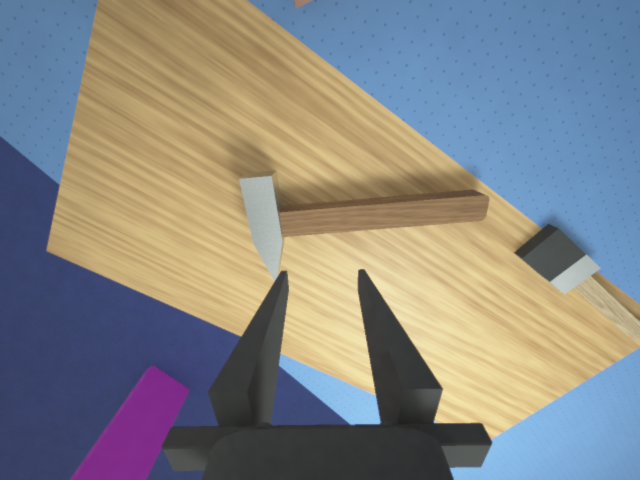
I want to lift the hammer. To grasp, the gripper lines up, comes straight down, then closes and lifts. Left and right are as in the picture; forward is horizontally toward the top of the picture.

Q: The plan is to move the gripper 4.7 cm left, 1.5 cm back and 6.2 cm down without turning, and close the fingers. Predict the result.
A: The fingers miss it, and close on air.

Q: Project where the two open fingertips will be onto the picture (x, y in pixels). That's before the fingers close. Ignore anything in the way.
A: (244, 254) and (294, 253)

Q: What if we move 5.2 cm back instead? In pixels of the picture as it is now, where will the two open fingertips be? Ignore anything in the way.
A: (292, 340) and (353, 339)

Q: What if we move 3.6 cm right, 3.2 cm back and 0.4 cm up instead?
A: (343, 322) and (408, 321)

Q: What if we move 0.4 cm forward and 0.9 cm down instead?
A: (289, 266) and (356, 265)

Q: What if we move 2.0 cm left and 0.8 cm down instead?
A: (259, 272) and (325, 271)
